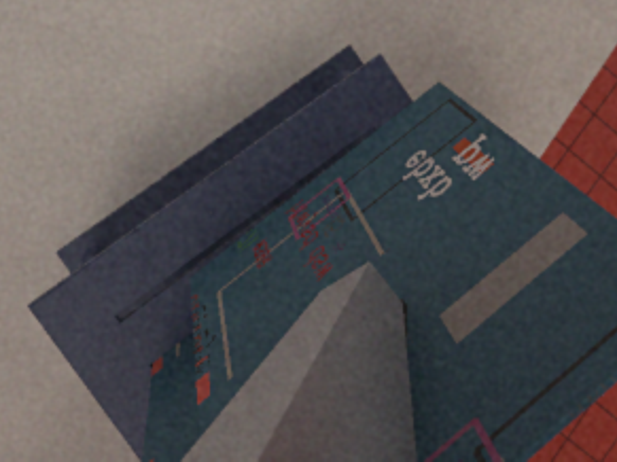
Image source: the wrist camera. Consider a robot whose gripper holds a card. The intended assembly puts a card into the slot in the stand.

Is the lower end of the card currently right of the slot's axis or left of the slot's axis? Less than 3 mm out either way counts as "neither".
Right
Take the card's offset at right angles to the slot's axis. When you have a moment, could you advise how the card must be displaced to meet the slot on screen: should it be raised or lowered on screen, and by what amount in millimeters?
Lowered, 8.2 mm
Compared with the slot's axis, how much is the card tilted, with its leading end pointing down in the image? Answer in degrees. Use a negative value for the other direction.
-7.7
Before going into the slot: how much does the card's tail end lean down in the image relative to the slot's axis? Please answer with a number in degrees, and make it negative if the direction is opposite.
7.7
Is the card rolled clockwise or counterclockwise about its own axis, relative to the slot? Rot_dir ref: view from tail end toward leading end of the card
Counterclockwise
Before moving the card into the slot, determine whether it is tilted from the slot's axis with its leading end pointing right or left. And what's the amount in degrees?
1.7° left
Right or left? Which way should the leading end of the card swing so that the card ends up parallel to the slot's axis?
Right
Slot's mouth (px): [250, 221]
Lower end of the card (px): [318, 179]
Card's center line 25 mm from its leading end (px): [345, 232]
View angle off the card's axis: 20.5°
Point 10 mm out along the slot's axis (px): [254, 235]
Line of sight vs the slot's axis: 13.4°
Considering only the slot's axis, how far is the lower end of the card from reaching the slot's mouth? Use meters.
Unclear from nearly end-on: about 0.0000 to 0.0170 m. A look from the side would help.
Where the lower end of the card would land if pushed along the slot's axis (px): [314, 172]
